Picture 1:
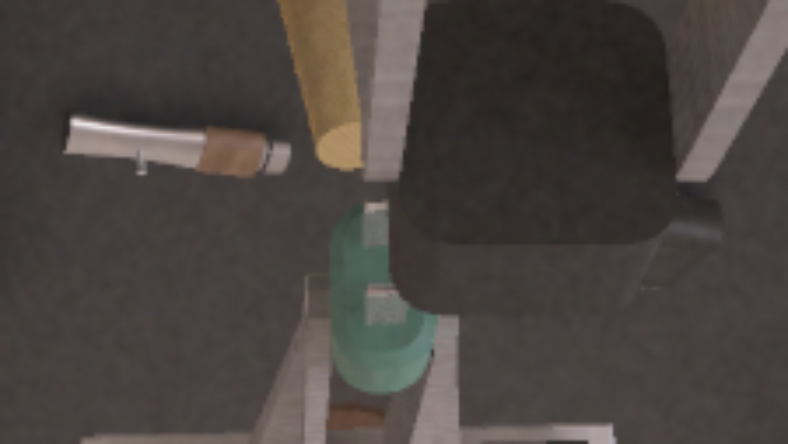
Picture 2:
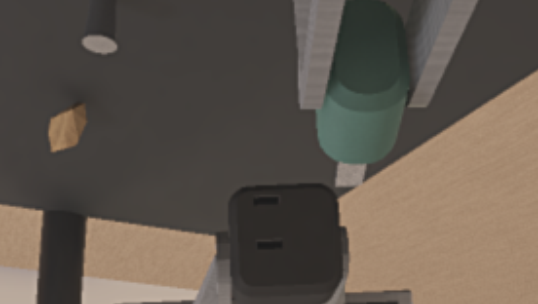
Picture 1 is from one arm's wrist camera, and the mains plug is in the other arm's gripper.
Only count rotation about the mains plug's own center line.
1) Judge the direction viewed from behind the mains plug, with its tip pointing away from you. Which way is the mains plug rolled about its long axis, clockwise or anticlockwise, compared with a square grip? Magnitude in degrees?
0°
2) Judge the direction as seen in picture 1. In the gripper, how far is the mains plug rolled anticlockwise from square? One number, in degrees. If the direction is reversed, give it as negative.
0
